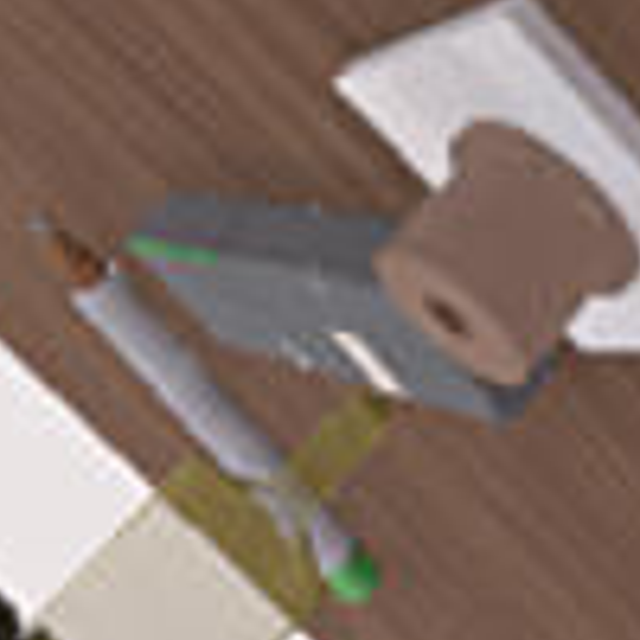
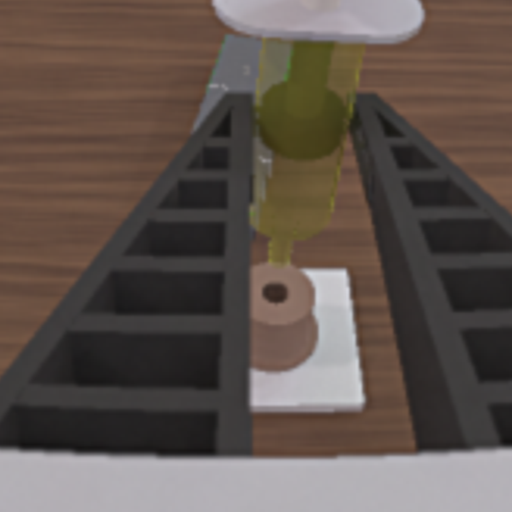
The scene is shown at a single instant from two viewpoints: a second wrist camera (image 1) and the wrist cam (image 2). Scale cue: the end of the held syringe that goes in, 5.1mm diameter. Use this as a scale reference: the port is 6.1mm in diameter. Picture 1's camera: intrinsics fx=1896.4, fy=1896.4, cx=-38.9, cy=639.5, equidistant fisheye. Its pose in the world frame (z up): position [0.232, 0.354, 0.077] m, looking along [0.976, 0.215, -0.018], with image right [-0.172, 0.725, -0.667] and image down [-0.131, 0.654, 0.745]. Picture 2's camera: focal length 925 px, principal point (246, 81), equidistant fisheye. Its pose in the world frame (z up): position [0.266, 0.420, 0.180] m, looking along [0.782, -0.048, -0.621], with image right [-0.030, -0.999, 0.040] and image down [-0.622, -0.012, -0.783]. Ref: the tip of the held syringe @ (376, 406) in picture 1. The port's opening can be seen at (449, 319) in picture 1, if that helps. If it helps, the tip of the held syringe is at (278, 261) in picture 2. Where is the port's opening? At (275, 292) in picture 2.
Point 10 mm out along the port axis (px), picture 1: (380, 398)
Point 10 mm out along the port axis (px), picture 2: (278, 262)
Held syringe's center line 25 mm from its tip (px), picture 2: (293, 173)
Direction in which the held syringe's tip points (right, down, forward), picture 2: [-0.08, 0.80, 0.60]
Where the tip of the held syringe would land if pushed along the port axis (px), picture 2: (275, 294)
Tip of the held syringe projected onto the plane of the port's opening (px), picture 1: (451, 319)

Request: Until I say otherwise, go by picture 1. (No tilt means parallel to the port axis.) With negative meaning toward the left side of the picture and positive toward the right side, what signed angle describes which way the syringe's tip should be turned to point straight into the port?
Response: -2.9°

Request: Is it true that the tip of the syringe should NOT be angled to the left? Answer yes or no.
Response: no
